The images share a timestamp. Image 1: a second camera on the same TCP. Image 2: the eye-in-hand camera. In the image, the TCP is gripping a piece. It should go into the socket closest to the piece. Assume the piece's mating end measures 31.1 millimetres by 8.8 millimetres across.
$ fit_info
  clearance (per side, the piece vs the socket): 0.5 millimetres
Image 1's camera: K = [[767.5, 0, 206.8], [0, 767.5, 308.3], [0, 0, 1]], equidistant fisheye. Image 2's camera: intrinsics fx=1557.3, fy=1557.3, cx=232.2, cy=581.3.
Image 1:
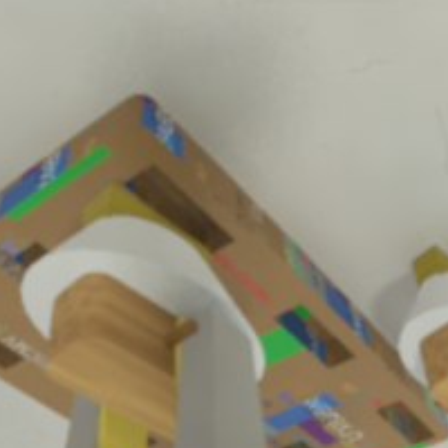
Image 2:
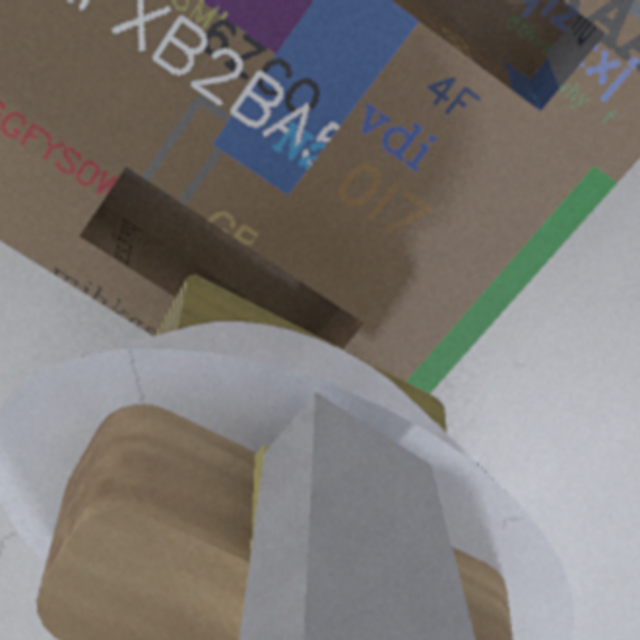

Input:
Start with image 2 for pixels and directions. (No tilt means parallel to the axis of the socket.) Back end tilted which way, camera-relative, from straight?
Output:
Away from the camera.

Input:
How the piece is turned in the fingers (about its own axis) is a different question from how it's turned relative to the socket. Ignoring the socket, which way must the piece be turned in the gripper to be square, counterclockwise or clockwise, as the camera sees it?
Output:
It must be turned clockwise in the gripper.

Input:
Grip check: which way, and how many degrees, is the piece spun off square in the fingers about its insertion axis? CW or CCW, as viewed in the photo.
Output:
CCW 6°

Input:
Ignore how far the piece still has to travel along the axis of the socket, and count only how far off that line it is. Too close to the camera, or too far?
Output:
Too far.

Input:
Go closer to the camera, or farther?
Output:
Closer.

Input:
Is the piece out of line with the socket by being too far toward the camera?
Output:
No

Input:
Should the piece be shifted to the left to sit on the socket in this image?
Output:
Yes

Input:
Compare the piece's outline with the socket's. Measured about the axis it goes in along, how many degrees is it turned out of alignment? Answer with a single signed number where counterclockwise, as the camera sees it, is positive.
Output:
+6 degrees

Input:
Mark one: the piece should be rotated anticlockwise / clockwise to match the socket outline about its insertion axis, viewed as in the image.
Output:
clockwise
